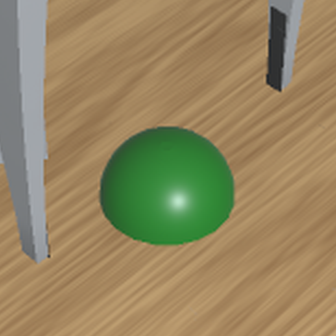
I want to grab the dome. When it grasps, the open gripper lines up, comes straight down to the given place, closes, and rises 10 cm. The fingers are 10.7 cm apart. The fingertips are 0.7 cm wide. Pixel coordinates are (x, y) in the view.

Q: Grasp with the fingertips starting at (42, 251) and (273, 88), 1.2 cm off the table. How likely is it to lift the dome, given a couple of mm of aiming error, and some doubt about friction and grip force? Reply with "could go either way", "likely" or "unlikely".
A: could go either way
